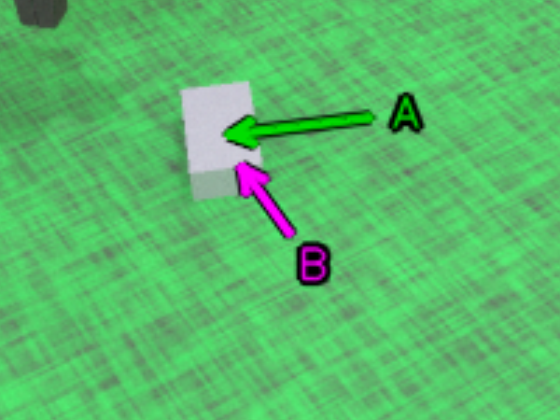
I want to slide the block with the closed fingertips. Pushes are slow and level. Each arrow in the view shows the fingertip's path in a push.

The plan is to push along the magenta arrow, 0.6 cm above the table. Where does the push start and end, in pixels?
From (289, 233) to (242, 167)

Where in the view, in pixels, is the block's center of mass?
(221, 139)

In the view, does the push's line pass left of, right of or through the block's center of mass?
Through it

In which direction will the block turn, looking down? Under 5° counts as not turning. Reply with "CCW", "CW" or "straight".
straight
